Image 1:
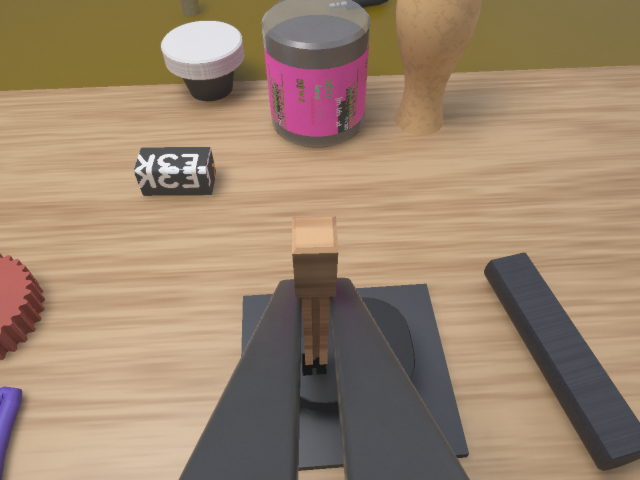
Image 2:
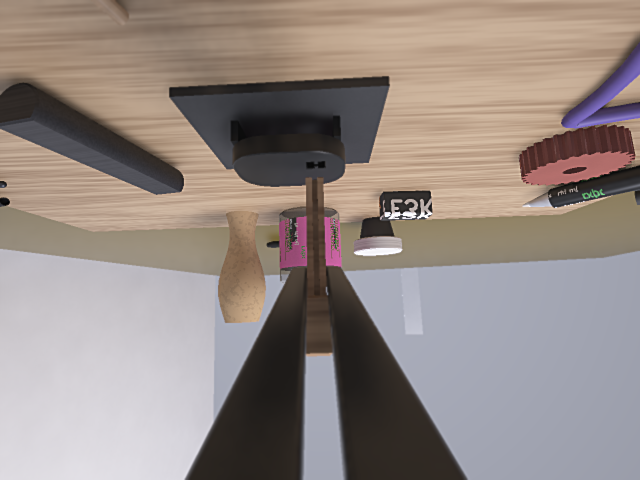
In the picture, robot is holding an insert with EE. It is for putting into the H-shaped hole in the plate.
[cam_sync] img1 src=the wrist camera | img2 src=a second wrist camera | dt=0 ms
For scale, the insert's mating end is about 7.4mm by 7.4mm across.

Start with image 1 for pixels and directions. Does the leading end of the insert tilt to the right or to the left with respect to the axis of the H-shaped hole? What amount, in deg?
left, 1°
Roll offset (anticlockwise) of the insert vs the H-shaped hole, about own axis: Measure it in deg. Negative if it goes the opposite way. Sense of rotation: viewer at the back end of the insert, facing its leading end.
-2
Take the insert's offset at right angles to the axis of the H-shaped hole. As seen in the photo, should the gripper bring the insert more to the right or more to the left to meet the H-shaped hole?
It should bring it more to the left.
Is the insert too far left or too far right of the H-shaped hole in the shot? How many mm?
Right, 0.8 mm
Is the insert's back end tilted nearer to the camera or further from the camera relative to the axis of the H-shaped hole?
nearer
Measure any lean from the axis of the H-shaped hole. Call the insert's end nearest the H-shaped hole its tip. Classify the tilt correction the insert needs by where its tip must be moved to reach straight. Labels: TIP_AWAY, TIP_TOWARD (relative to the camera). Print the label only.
TIP_TOWARD
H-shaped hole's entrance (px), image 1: (314, 363)
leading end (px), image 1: (316, 354)
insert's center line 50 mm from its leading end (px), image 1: (315, 280)
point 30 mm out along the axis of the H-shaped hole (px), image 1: (312, 319)
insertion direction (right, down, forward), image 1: [0.01, 0.64, 0.77]
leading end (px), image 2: (314, 180)
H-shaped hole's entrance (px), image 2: (315, 165)
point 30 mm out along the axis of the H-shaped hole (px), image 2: (318, 233)
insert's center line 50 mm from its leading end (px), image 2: (317, 297)
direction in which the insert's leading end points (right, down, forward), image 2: [-0.03, -0.97, 0.25]
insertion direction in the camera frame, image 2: [-0.04, -0.98, 0.17]
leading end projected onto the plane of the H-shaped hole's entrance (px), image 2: (314, 165)
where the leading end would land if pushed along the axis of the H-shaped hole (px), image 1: (316, 363)
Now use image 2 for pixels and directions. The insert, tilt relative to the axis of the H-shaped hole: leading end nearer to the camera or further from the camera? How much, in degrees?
further, 5°
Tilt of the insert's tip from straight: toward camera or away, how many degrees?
Away, 5°
